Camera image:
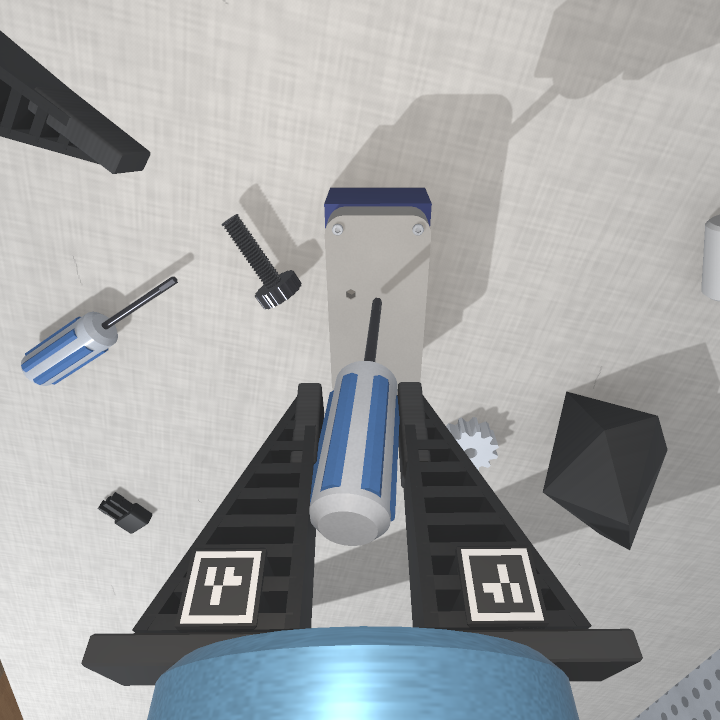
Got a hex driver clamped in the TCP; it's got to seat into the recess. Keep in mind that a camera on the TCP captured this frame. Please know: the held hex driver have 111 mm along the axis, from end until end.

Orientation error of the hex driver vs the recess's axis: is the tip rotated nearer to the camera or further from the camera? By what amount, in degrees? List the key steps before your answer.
If it were straight, the hex driver would be seen about 24° from end-on
It's seen about 31° from end-on
Its back end leans 31 - 24 = 7° further from the camera, so its tip points nearer to the camera
Answer: 7 degrees nearer
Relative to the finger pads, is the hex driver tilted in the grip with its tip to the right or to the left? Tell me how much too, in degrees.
6 degrees right
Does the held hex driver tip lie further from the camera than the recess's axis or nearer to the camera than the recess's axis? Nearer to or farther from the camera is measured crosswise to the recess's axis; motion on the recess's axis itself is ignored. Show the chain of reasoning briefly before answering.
Tip at (377,301), recess at (351,294)
Gap along the axis ≈ 4.3 mm
Pushed straight in, it lands at (377,297)
Its miss has a component of 1.6 px further from the camera
Scale that way ≈ 2.1 px/mm
Offset = 1.6 / 2.1 = 0.8 mm
Answer: Further
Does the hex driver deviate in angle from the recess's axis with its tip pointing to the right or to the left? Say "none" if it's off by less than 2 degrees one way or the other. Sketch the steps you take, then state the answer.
Tip at (377,301)
50 mm back along its center line: (367,374)
If it were straight, that would be at (378,362)
The difference has a component of 9.4 px to the left
At about 2.88 px/mm, that's 9.4 / 2.88 = 3.3 mm
Its back end leans asin(3.3 / 50) = 4° that way, so its tip points to the right
Answer: Right
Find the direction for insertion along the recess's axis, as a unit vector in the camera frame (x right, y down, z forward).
[0.03, -0.54, 0.84]
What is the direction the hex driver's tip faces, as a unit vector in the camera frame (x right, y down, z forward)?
[0.09, -0.62, 0.78]
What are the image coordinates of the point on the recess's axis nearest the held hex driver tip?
(350,298)
